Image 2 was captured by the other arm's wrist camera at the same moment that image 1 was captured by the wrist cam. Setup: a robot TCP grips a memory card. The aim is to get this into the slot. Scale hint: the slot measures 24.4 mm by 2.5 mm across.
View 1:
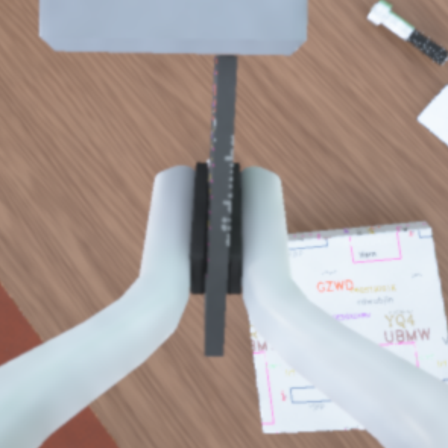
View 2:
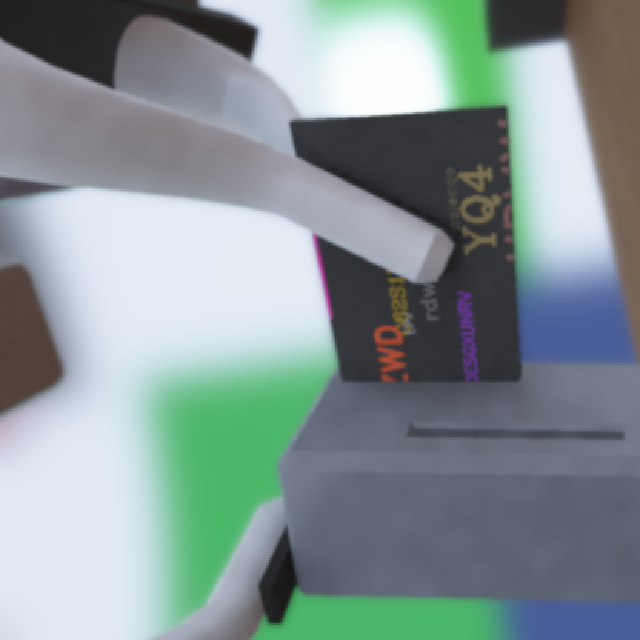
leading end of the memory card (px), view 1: (224, 55)
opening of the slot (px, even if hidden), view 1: (151, 42)
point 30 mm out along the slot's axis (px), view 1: (149, 242)
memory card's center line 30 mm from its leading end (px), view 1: (213, 294)
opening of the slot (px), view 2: (519, 430)
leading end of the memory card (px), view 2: (430, 378)
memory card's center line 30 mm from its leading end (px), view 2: (399, 132)
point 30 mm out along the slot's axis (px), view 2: (527, 150)
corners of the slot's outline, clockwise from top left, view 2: (415, 423), (624, 426), (627, 437), (412, 434)
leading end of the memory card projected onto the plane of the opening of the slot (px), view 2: (430, 385)
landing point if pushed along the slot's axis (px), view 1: (224, 47)

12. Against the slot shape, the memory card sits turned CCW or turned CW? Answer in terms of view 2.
CW

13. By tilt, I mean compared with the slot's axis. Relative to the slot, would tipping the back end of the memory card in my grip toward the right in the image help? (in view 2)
Yes

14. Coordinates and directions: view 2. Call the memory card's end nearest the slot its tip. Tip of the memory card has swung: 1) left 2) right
2

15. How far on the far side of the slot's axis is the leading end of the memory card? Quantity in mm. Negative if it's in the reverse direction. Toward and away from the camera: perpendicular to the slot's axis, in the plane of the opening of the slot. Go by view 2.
12.5

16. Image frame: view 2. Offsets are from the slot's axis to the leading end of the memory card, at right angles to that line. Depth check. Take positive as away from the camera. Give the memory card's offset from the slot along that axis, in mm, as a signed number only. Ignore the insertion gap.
+12.5

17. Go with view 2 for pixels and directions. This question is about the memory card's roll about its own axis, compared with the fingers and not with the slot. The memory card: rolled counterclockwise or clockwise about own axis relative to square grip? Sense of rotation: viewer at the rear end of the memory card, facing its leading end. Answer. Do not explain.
clockwise

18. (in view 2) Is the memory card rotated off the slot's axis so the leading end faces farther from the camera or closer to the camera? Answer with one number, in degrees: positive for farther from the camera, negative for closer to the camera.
1.5

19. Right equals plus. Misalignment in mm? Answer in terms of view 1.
10.0 mm

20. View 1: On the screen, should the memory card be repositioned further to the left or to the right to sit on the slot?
It should be repositioned further to the left.

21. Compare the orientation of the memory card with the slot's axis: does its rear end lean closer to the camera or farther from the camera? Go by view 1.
closer

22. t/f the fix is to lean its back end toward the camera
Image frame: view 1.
false
